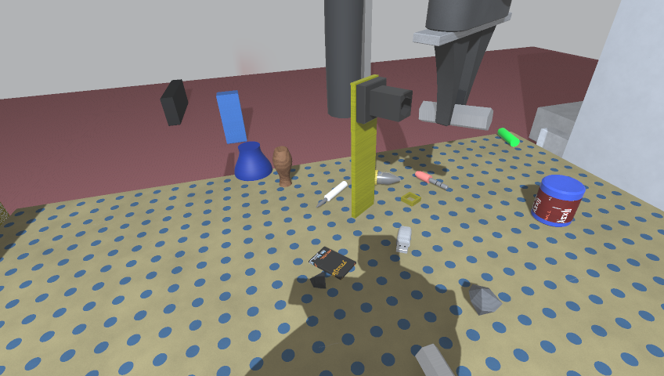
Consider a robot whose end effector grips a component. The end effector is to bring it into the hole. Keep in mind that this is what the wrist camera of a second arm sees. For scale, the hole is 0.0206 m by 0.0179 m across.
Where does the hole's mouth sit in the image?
(405, 106)
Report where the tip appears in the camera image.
(422, 111)
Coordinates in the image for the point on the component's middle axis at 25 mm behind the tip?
(449, 114)
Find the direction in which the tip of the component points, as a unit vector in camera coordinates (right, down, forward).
[-0.79, -0.25, 0.57]
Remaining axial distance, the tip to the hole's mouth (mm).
20 mm
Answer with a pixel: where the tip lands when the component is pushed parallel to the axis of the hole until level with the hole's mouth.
(403, 107)
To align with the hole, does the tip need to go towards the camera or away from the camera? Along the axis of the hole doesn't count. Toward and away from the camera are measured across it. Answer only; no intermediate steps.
Away
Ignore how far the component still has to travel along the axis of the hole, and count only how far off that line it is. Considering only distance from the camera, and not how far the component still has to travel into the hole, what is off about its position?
It is too close to the camera
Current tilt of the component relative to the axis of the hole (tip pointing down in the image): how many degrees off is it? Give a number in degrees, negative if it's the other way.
4
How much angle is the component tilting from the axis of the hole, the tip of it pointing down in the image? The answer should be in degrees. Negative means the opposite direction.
4
